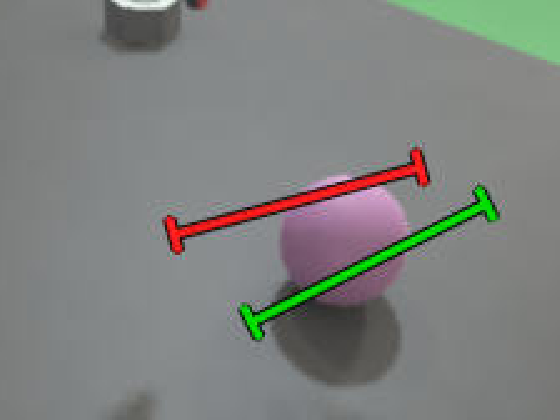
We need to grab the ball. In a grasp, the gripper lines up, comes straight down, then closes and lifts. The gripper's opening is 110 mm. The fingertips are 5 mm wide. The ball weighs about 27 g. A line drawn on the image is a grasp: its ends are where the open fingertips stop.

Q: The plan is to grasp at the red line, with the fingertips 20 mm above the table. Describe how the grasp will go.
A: The fingers miss it, and close on air.
